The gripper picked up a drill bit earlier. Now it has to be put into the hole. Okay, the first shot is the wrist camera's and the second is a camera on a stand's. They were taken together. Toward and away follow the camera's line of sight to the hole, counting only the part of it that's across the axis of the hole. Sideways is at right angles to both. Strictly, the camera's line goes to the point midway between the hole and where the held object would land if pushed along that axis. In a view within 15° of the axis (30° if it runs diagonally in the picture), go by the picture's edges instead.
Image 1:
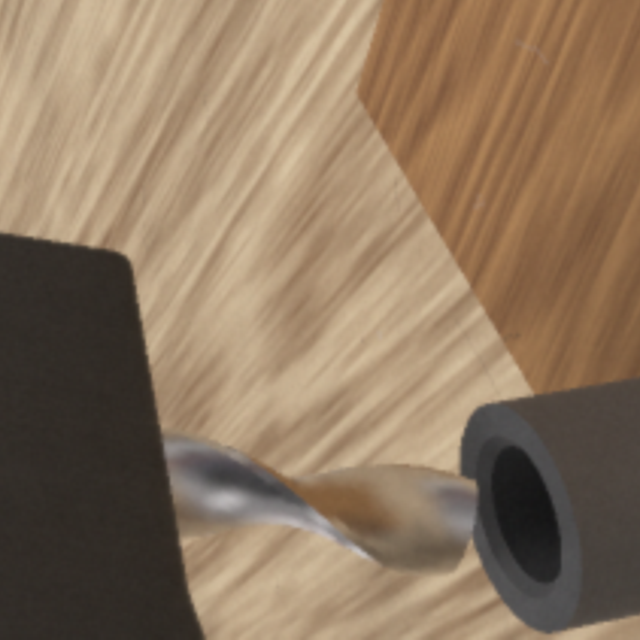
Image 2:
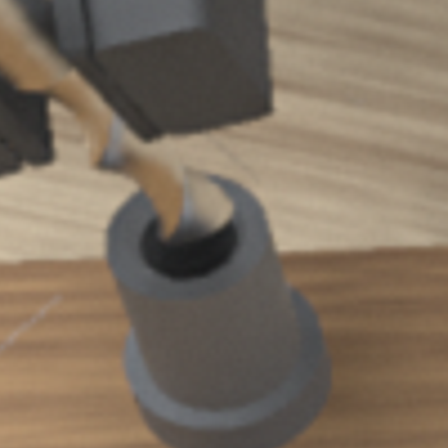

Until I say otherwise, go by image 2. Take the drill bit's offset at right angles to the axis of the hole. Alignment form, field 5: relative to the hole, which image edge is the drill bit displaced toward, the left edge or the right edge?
Right edge

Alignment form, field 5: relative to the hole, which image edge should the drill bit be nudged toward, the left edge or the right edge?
Left edge

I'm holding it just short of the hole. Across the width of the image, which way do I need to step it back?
To the left.

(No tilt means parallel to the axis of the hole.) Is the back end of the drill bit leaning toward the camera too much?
Yes

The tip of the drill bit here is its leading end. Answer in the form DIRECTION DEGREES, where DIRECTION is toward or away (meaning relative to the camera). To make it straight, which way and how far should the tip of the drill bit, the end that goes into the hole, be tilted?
toward 12.4

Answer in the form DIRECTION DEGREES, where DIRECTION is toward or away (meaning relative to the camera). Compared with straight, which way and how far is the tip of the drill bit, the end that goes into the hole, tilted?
away 12.4

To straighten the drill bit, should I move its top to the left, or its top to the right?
Top to the right

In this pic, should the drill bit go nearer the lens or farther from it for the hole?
Farther

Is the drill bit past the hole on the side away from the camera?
No

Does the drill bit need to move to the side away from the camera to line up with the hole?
Yes
